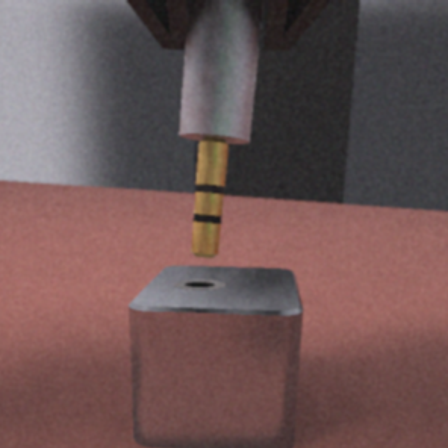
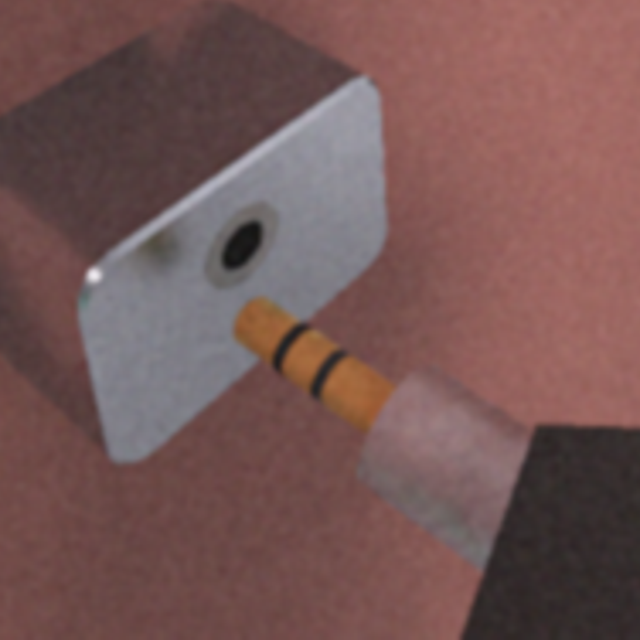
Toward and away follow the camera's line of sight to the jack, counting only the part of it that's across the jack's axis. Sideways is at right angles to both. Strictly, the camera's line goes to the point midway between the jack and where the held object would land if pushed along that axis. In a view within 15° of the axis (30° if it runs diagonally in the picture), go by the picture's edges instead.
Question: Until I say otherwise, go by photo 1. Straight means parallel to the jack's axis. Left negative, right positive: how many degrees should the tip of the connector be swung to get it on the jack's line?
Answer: 5°

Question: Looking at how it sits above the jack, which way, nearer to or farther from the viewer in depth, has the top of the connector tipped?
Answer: Away from the viewer

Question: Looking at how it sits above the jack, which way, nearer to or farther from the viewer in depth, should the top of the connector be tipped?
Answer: Toward the viewer

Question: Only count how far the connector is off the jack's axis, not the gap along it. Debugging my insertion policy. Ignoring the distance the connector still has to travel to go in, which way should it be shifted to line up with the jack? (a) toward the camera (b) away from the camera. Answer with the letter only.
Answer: b

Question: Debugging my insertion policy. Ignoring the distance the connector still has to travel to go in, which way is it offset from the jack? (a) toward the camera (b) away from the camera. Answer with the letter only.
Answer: a
